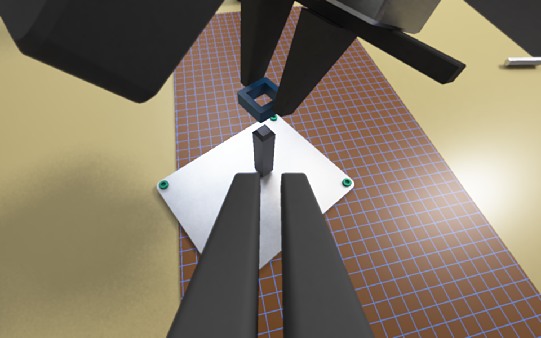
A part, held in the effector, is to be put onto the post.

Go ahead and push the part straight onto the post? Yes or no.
Yes. It's lined up and straight, so guide it straight on.

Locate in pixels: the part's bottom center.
(263, 105)

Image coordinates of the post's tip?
(263, 130)

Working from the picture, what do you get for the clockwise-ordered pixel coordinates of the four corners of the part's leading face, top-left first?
(237, 103), (265, 87), (289, 107), (260, 124)

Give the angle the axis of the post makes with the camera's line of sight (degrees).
41°

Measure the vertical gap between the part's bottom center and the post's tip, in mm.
19.9 mm

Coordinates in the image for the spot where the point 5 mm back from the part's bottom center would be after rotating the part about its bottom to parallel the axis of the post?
(263, 97)

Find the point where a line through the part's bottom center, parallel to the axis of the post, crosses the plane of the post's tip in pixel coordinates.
(263, 129)
